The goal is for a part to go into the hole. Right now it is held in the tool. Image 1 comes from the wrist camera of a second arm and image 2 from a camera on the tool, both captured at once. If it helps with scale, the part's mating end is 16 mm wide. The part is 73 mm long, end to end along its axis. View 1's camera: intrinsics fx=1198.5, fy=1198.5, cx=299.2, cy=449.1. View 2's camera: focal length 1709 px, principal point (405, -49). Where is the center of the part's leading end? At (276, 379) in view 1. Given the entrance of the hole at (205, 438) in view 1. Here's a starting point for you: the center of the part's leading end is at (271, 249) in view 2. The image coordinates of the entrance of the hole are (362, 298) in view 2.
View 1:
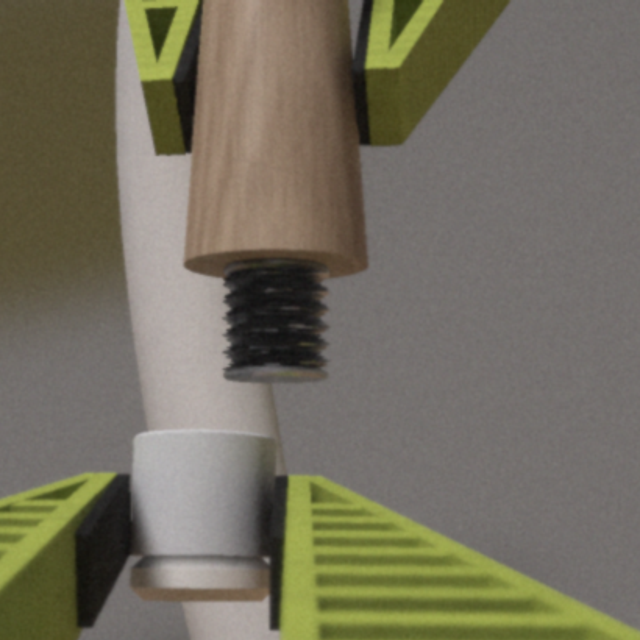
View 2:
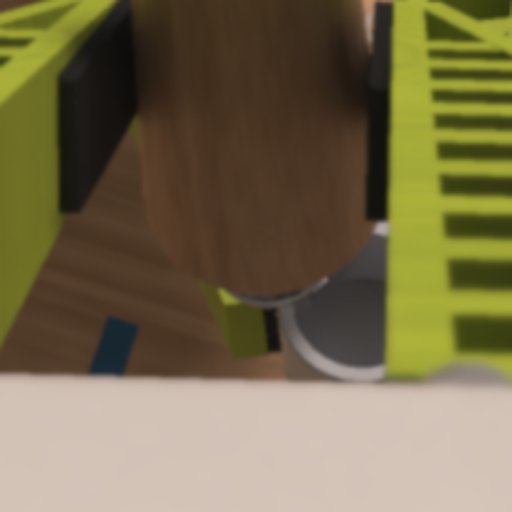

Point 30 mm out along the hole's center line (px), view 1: (209, 241)
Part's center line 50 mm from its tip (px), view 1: (276, 39)
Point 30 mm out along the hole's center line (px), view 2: (362, 204)
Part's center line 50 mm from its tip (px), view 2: (248, 14)
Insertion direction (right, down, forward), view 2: [-0.02, 0.51, 0.86]
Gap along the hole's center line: 8 mm
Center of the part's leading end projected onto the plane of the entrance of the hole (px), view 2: (274, 273)
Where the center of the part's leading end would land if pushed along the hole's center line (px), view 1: (275, 435)
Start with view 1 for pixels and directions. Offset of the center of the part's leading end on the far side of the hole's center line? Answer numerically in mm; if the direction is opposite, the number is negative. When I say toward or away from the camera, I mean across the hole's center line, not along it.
-5
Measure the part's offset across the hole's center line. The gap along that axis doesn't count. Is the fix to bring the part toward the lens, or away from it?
Away from the lens, 5 mm.
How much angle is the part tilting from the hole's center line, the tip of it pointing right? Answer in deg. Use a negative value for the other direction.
0.9
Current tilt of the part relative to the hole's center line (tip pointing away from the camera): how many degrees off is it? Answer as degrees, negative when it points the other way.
5.3
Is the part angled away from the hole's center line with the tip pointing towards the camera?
No
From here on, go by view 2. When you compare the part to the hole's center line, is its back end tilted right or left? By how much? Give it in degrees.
Right, 0.5°
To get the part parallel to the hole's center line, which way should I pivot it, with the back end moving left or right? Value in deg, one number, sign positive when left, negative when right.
0.5
